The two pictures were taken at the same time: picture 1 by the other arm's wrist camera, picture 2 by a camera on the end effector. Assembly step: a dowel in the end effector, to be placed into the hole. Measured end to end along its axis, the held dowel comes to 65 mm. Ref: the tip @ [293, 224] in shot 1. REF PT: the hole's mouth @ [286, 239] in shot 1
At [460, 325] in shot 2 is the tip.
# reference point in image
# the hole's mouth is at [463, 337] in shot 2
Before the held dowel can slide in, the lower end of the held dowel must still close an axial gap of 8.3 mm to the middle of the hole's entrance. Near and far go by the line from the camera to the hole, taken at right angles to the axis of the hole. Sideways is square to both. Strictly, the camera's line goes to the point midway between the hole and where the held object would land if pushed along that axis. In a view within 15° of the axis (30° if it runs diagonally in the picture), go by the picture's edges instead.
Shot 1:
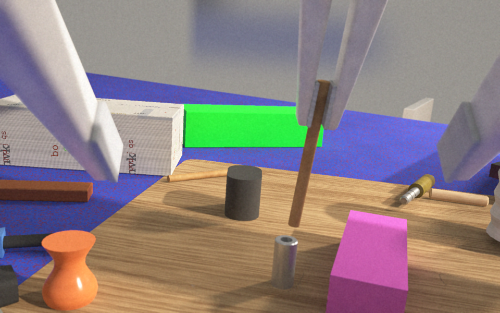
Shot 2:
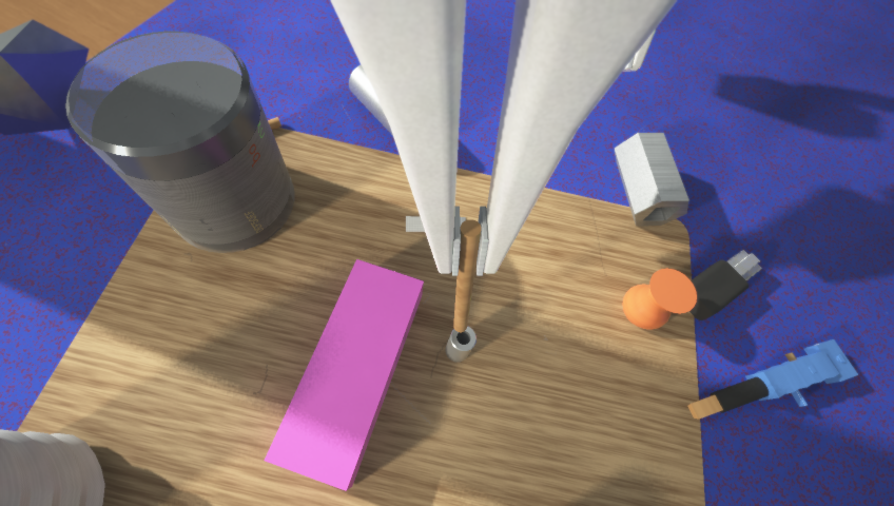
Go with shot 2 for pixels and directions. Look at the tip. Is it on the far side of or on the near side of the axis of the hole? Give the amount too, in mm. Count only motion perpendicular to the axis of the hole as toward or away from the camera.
Far side, 1.1 mm
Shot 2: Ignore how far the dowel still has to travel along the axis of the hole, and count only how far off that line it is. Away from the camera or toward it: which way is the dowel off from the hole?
away
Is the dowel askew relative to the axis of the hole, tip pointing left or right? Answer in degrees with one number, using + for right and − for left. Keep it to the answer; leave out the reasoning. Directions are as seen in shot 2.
7
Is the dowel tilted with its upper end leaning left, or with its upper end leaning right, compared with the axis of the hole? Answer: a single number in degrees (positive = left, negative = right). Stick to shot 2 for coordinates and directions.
7
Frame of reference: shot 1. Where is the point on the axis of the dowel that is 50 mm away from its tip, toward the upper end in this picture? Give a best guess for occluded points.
[316, 116]
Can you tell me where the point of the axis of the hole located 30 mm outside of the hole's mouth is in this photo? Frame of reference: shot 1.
[292, 175]
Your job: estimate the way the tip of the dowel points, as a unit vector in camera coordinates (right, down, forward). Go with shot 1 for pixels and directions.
[-0.15, 0.93, 0.34]
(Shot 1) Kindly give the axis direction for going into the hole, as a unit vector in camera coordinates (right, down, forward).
[-0.07, 0.97, 0.25]
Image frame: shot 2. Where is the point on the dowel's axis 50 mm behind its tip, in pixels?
[467, 258]
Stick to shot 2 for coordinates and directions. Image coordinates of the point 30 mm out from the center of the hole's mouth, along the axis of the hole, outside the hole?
[475, 314]
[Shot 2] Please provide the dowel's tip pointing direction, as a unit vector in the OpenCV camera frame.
[0.00, 0.52, 0.85]
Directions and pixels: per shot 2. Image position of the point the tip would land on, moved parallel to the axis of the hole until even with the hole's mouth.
[457, 331]
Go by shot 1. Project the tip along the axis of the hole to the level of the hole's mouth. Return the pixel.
[291, 242]
